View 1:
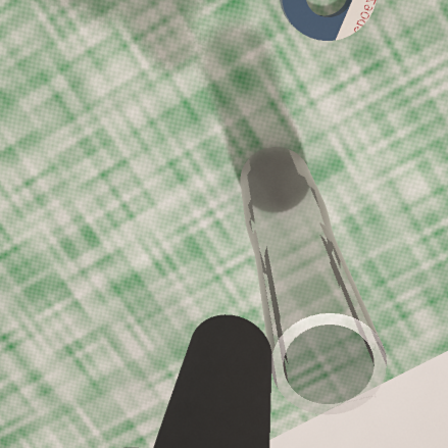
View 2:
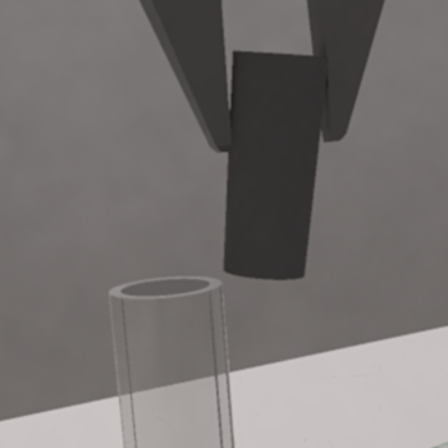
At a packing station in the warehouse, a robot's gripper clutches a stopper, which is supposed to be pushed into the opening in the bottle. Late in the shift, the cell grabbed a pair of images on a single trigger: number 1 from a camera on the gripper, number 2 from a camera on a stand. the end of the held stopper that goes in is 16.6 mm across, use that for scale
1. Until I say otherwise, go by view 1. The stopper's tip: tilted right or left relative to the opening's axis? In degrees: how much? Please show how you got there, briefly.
Tip at (230, 352)
20 mm back along its center line: (214, 436)
If it were straight, that would be at (234, 440)
The difference has a component of 18.4 px left
At about 6.54 px/mm, that's 18.4 / 6.54 = 2.8 mm
Its rear end leans asin(2.8 / 20) = 8° that way, so its tip points right
Answer: Right, 8°
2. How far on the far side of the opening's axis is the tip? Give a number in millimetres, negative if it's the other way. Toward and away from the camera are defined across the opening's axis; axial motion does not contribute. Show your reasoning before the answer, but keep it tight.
View 1: tip at (230, 352), opening at (328, 364)
View 2: tip at (263, 272), opening at (165, 287)
Let g be the gap along the axis, d the offset away from view 1's camera, and s the offset to the right in view 1
s ≈ -17.8 mm
In view 1 it looks -5.7 mm out along the axis: 0.63 g + 0.77 d + 0.09 s = -5.7
In view 2 it looks 1.1 mm out along the axis: 0.98 g + 0.17 d - 0.05 s = 1.1
Solving: g = 1.3 mm, d = -6.4 mm
Answer: -6.4
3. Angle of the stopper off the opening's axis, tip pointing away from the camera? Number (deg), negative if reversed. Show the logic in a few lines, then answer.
Tip at (230, 352)
20 mm back along its center line: (214, 436)
If it were straight, that would be at (234, 440)
The difference has a component of 4.4 px towards the camera
At about 5.69 px/mm, that's 4.4 / 5.69 = 0.8 mm
Its rear end leans asin(0.8 / 20) = 2° that way, so its tip points away from the camera
Answer: 2
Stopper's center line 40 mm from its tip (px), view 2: (280, 57)
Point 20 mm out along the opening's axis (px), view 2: (156, 182)
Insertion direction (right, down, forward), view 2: [0.08, 0.97, 0.22]
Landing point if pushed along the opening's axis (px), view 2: (264, 279)
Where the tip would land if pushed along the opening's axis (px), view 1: (230, 347)
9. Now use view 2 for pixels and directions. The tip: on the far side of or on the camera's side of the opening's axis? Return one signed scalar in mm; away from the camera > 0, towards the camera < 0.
-0.1
